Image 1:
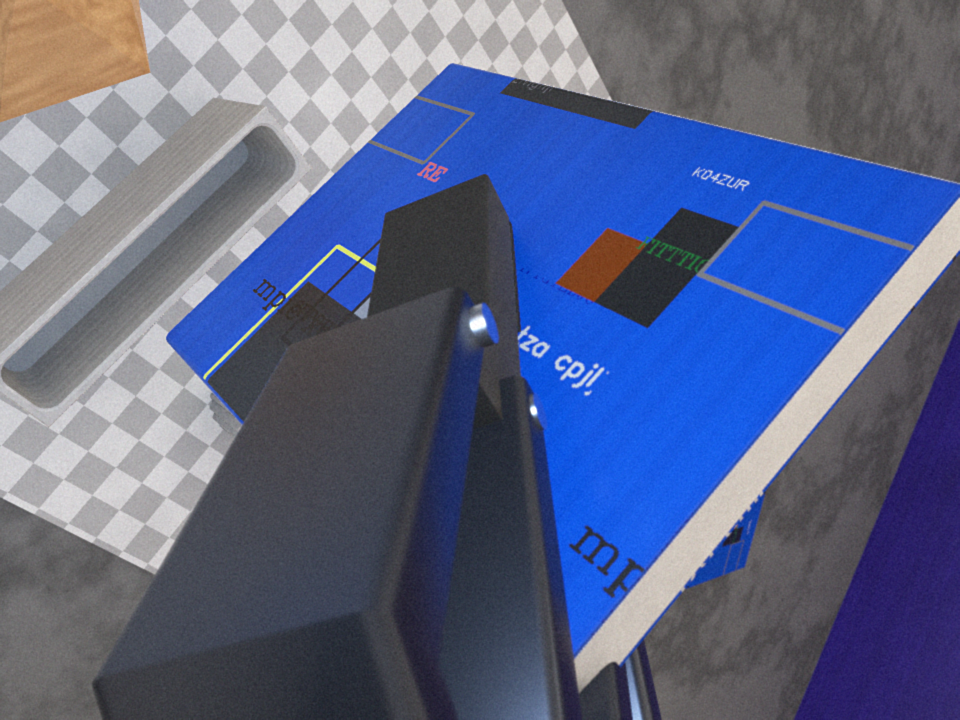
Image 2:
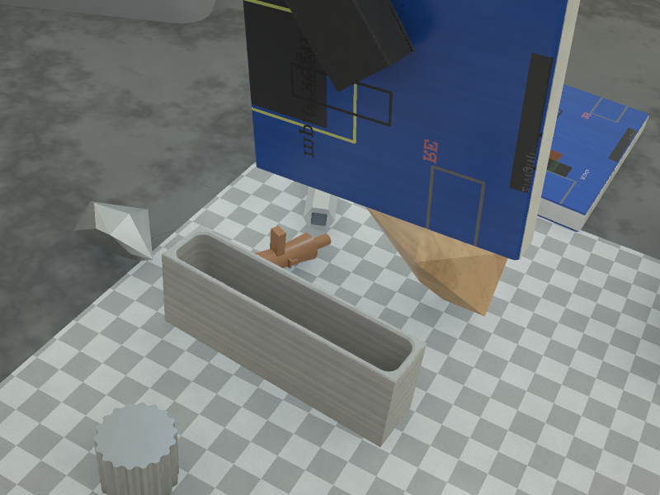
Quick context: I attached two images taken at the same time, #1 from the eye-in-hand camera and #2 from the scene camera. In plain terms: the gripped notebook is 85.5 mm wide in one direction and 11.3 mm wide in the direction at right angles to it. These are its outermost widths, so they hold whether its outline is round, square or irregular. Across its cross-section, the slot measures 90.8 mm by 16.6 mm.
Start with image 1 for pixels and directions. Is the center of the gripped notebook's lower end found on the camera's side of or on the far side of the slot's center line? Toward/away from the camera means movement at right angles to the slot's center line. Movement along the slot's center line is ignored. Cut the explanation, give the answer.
far side
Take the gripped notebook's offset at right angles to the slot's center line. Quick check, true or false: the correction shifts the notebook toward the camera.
True
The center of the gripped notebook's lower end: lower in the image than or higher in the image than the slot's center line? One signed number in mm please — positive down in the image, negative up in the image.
-26.6
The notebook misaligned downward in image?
No
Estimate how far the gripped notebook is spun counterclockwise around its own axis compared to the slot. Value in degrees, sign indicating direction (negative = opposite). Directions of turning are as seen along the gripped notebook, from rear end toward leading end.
1
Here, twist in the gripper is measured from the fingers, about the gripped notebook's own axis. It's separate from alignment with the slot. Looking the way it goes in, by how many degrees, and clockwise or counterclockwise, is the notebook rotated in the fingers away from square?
It's rotated 5° counterclockwise away from square.
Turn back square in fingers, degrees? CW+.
+5°
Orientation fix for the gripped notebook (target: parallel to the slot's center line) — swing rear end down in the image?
no
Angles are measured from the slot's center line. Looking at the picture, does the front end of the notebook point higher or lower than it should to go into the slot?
higher
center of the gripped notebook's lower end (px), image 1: x=329, y=211
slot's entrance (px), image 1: x=160, y=262
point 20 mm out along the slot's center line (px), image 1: x=191, y=280
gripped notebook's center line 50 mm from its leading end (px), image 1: x=468, y=288
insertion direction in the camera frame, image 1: [-0.64, -0.29, 0.71]
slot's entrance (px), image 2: x=289, y=296
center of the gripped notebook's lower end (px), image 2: x=385, y=200
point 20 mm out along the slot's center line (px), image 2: x=293, y=252
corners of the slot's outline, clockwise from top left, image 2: x=170, y=252, x=201, y=229, x=417, y=343, x=392, y=374
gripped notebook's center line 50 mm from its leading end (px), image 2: x=392, y=40
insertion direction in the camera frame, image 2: [-0.09, 0.75, 0.65]
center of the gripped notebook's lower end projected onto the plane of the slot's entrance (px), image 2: x=363, y=325
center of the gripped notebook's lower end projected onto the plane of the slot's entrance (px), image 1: x=227, y=178
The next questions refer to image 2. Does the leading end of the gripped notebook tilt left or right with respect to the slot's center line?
right
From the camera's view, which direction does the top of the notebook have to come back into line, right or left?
Right
